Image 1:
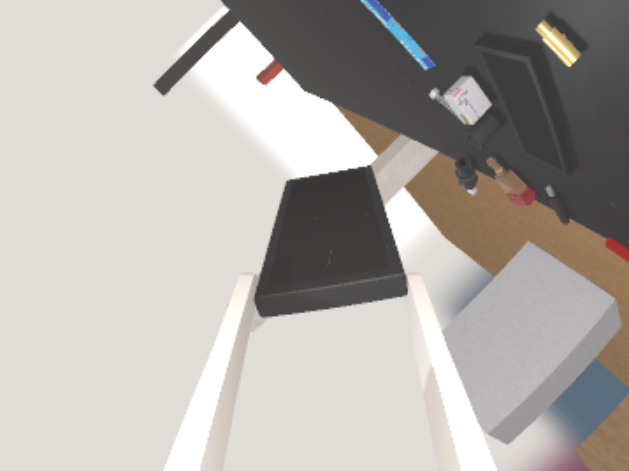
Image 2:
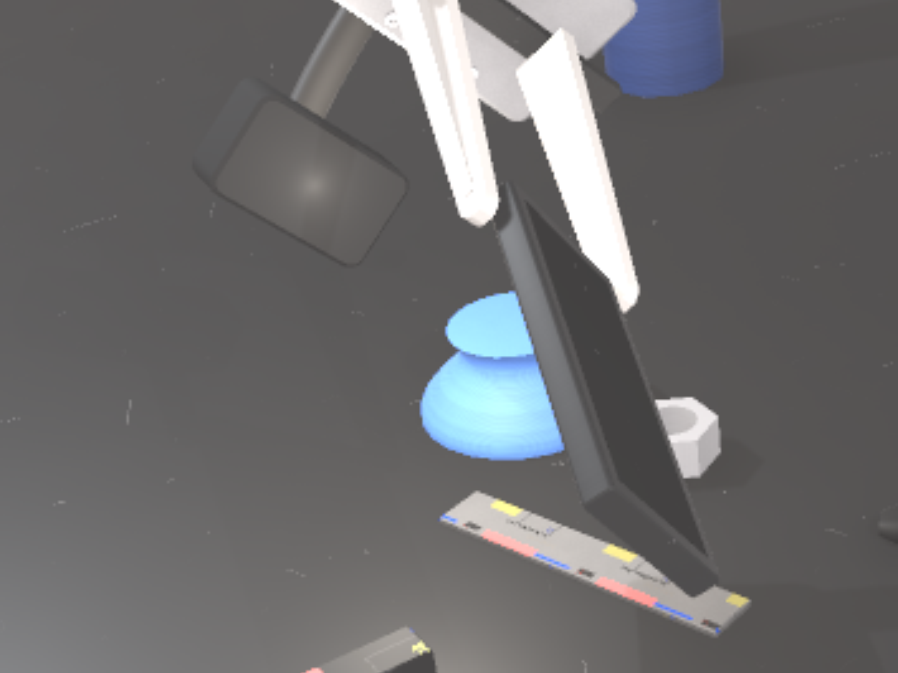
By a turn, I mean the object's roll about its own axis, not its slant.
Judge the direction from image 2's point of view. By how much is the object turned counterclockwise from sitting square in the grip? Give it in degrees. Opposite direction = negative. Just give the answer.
-11

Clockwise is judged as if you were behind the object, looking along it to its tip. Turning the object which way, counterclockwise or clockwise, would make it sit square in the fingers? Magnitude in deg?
11 degrees clockwise

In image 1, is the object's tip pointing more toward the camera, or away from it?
Away

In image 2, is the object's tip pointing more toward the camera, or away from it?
Toward

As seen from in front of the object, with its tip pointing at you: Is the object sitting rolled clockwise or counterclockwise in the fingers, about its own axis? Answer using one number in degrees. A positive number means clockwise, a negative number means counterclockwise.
11
